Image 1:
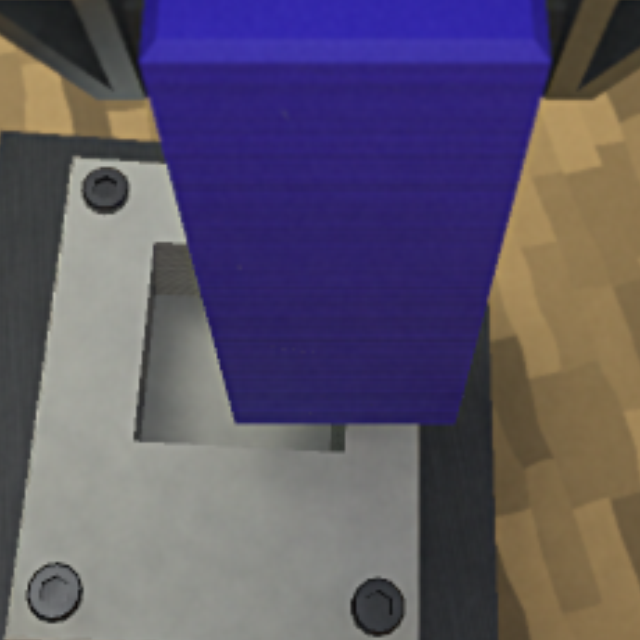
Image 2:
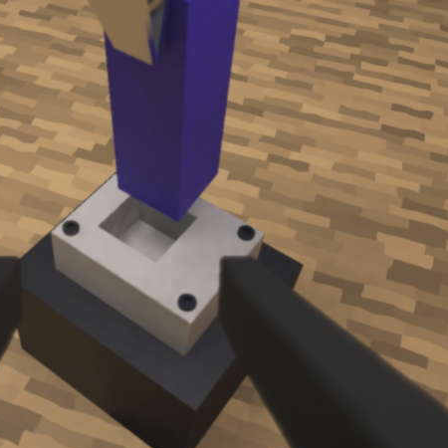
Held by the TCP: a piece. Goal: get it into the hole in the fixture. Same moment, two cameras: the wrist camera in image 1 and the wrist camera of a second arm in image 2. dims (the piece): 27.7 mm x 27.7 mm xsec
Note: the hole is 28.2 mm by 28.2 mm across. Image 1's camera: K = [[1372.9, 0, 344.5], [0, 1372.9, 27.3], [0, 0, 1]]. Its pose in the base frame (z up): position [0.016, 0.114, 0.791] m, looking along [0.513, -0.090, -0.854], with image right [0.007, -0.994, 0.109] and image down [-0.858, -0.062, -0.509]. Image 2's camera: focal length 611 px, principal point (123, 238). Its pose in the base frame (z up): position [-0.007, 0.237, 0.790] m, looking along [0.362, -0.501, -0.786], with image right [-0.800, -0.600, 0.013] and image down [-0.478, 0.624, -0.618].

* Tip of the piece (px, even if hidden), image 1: (345, 320)

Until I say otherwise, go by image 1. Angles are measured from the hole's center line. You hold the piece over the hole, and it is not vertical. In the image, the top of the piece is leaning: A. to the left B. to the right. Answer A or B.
A
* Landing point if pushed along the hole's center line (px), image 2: (166, 203)
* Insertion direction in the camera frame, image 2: [-0.01, 0.62, 0.79]
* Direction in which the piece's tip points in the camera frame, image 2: [0.05, 0.54, 0.84]
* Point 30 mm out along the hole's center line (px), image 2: (151, 167)
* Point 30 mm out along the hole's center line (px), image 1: (258, 265)

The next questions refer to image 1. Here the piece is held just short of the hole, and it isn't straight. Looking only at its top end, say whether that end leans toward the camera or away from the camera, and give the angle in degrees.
Toward the camera, 2°
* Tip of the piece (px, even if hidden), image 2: (168, 183)
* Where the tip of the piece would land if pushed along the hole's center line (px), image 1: (335, 347)
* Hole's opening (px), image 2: (148, 221)
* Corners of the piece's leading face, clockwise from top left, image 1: (252, 230), (437, 230), (444, 416), (245, 416)
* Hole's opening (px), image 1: (246, 343)
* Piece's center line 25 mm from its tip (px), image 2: (169, 139)
